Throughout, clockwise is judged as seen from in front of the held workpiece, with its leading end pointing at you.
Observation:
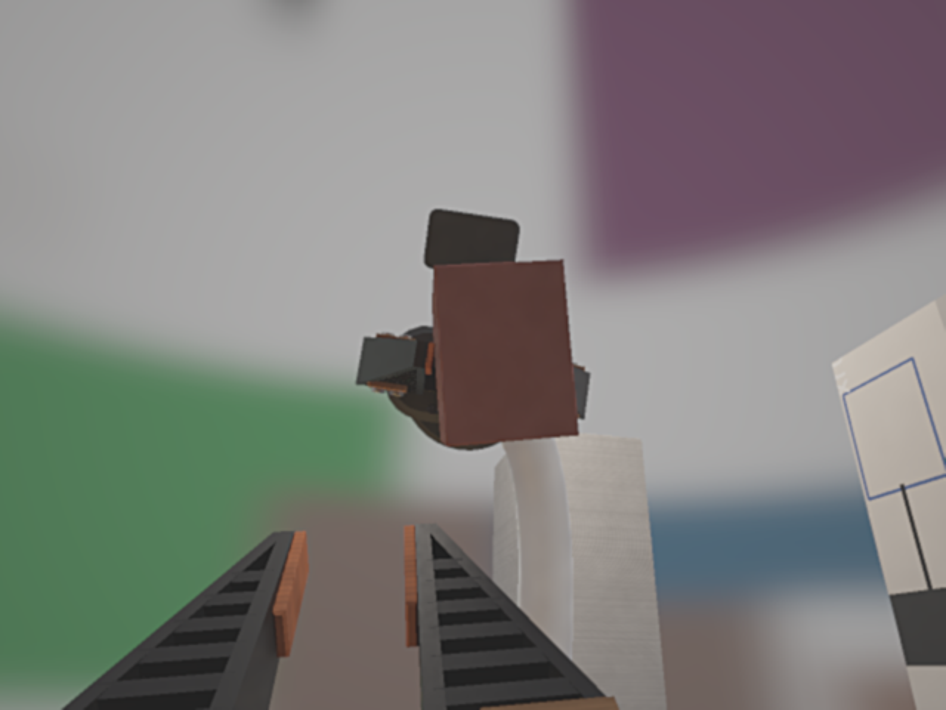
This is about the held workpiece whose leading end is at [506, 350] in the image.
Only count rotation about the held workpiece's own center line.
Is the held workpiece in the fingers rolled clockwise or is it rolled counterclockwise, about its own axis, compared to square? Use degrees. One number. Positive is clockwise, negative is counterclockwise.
-13
